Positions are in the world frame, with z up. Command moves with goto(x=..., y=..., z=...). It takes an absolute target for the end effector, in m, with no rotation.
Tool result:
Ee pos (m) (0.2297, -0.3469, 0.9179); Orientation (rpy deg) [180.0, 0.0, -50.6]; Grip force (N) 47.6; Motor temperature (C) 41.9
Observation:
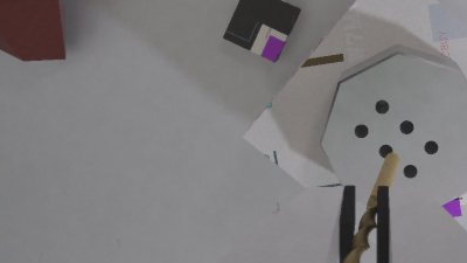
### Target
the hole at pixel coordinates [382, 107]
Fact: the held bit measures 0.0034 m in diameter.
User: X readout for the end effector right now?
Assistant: 0.2297 m
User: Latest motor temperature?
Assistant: 41.9 C
